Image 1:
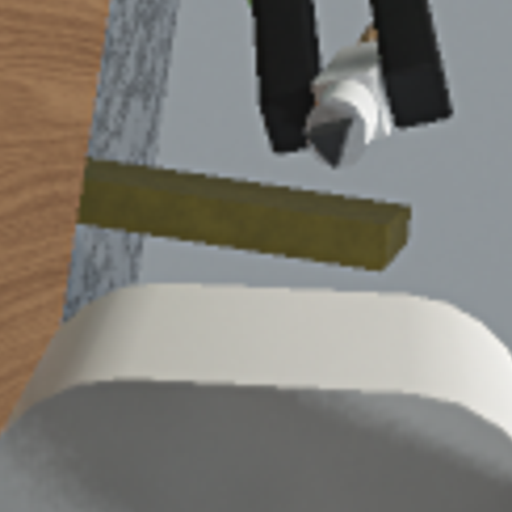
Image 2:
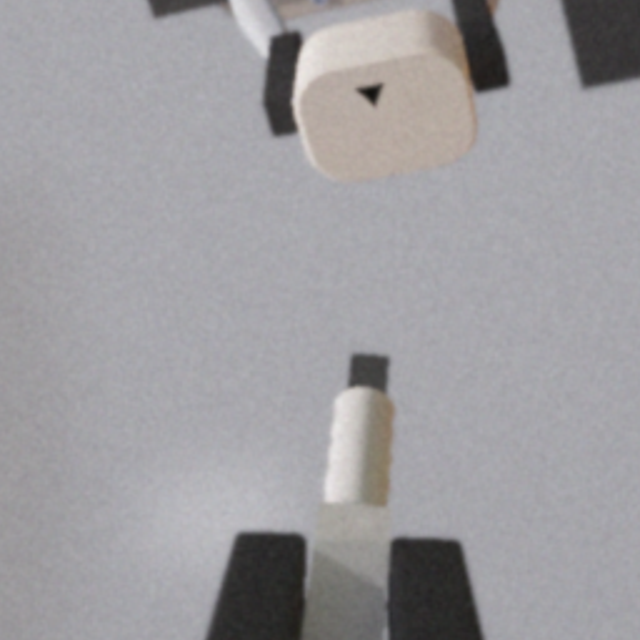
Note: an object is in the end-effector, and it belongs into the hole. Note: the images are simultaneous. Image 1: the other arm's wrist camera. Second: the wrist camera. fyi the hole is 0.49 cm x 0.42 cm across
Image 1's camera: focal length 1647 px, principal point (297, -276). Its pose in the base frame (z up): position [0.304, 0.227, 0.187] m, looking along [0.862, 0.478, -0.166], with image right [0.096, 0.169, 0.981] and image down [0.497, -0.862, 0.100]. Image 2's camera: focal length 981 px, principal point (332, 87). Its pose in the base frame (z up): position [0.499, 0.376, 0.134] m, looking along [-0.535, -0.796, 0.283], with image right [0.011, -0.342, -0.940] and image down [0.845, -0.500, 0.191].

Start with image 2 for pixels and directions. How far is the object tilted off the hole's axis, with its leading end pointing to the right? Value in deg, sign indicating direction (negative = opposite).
4.1

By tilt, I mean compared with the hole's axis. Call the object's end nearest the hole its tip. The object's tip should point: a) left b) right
a

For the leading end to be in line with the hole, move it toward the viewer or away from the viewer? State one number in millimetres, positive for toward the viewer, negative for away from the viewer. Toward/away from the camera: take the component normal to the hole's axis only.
0.0

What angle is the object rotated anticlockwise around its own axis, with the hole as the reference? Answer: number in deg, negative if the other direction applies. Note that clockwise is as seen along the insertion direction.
-15.5

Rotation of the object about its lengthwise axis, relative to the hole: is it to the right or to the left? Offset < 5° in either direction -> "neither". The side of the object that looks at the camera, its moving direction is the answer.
Right

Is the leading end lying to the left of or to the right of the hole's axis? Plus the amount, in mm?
0.1 mm left

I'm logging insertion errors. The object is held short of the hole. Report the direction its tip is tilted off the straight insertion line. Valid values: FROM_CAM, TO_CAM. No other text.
TO_CAM
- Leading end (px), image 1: (329, 145)
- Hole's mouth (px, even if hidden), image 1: (303, 392)
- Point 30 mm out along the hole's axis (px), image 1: (318, 245)
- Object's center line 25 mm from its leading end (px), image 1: (352, 104)
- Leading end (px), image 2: (370, 361)
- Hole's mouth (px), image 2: (371, 93)
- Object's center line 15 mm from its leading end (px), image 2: (359, 475)
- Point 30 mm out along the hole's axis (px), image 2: (371, 195)
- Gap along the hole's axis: 62.8 mm
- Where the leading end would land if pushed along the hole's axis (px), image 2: (371, 93)
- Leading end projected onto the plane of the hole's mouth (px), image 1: (304, 392)

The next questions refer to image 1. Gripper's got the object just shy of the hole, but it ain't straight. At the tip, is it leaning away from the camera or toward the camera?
Toward

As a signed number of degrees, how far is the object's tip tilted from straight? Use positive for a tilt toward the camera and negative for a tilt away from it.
+2.2°
